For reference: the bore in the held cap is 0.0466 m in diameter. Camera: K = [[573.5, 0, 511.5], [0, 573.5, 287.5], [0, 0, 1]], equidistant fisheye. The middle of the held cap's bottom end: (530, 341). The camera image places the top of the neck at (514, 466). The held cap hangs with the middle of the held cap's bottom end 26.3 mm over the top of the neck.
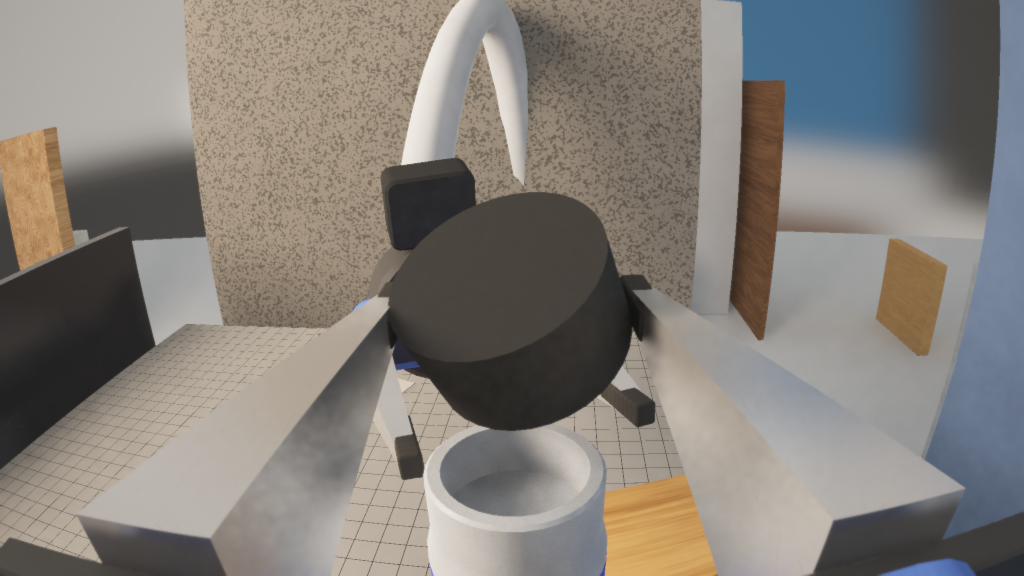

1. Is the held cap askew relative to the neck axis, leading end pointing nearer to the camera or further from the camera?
further

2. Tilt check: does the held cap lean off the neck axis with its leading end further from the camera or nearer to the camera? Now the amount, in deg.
24.4 degrees further

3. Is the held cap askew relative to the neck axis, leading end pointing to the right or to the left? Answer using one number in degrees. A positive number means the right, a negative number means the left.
17.9

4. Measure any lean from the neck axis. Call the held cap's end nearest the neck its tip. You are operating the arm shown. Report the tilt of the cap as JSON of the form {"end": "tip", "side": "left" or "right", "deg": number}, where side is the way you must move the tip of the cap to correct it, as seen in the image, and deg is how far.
{"end": "tip", "side": "left", "deg": 17.9}

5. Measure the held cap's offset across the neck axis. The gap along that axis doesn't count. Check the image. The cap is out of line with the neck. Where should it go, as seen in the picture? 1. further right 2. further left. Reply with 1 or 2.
2

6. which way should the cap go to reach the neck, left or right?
left

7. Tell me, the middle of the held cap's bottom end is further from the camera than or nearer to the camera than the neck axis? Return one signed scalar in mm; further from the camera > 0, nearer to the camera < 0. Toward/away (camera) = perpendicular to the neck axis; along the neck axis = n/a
16

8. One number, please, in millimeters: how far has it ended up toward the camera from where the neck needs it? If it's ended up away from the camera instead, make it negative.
-16 mm
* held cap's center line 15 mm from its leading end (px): (510, 302)
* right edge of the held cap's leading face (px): (631, 317)
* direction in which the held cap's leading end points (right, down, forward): [0.34, 0.67, 0.66]
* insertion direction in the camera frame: [0.03, 0.94, 0.34]
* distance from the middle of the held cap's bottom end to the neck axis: 17 mm
